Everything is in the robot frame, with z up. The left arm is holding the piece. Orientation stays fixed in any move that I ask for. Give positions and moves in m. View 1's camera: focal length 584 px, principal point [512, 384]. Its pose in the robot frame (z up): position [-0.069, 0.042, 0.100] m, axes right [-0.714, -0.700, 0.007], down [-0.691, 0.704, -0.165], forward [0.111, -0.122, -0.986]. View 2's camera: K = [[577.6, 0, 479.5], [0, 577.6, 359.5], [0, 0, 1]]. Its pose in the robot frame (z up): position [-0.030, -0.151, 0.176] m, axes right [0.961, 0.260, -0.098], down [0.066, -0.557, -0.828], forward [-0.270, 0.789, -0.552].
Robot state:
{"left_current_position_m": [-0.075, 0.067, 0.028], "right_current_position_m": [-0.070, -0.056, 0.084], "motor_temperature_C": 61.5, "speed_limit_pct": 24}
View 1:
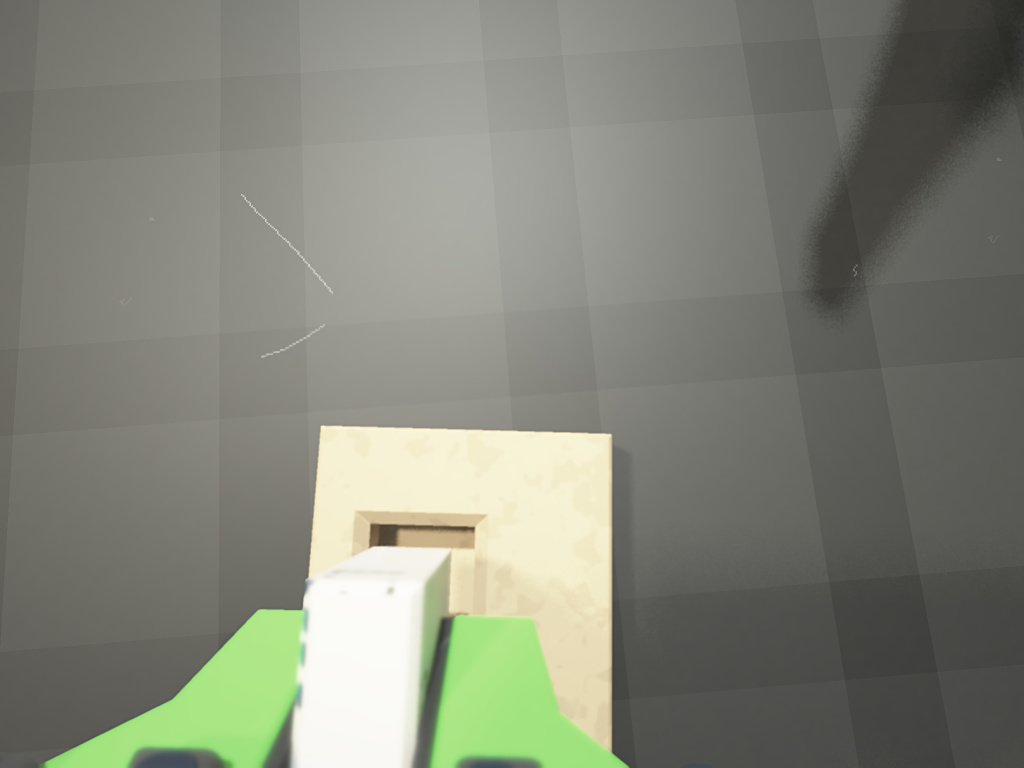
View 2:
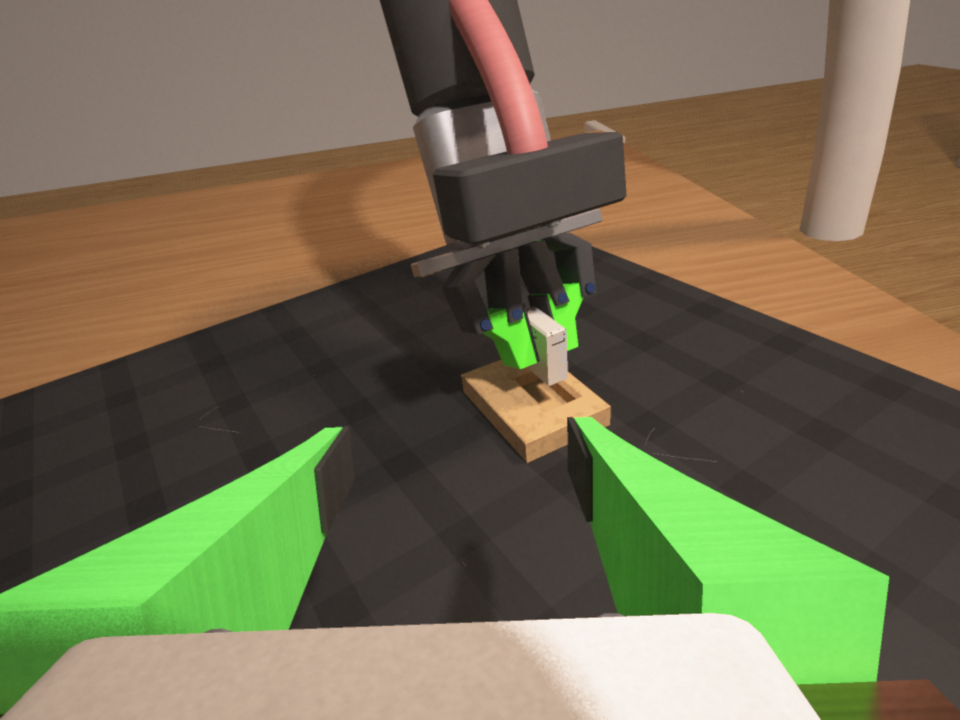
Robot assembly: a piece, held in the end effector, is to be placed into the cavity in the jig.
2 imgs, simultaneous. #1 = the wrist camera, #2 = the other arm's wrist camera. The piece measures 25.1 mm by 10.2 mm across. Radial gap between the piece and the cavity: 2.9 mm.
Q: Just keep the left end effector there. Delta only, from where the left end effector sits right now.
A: [0.000, 0.000, 0.000]
